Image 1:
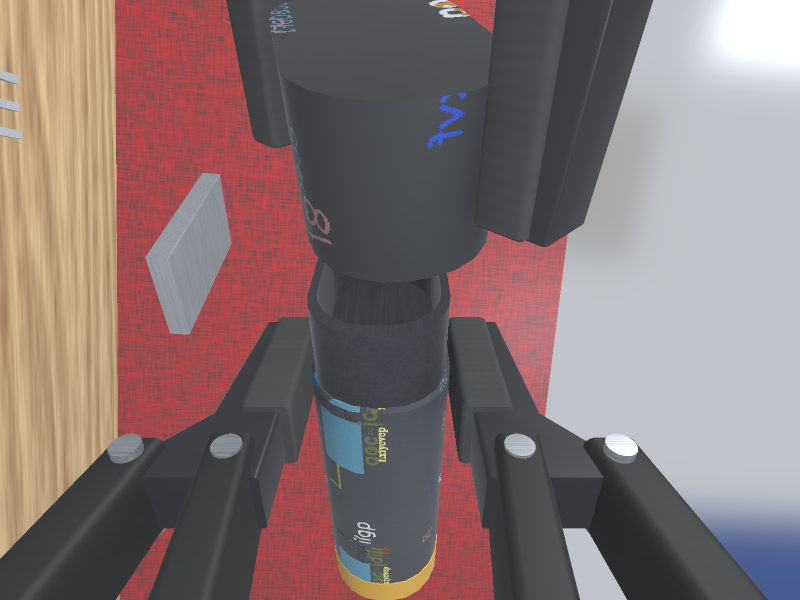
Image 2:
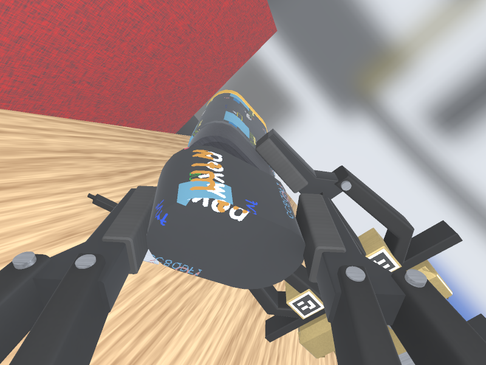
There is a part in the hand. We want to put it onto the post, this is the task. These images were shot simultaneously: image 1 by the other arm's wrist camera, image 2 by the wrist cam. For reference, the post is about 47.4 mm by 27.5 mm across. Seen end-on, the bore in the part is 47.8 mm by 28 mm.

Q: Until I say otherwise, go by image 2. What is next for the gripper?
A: Tilt the part's tail end 8° left and 7° closer to the camera, pivoting on its leading end. Roll it 14° clockwise, as seen from its tail end. Move the part 1 mm right and 3 mm farther from the camera. Then guide it straight on.

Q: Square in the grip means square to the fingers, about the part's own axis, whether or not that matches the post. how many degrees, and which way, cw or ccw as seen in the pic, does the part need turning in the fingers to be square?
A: 32° ccw

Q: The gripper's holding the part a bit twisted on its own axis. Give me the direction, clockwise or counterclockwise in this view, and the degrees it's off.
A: Clockwise, 32°

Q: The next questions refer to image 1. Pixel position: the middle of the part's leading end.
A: (384, 193)

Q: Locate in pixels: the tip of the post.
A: (380, 265)

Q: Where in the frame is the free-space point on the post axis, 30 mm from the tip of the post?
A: (377, 118)

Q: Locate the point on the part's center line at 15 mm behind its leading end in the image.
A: (382, 120)

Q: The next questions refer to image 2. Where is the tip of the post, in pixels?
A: (230, 181)

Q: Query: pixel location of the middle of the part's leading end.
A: (225, 193)

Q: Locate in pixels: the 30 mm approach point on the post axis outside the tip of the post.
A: (226, 221)

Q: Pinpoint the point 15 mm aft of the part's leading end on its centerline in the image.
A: (228, 219)

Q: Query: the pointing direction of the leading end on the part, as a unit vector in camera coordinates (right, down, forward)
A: [-0.11, -0.59, 0.80]

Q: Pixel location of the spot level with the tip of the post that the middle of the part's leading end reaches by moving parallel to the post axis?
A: (227, 176)

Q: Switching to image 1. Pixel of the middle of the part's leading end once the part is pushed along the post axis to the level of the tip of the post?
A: (385, 259)
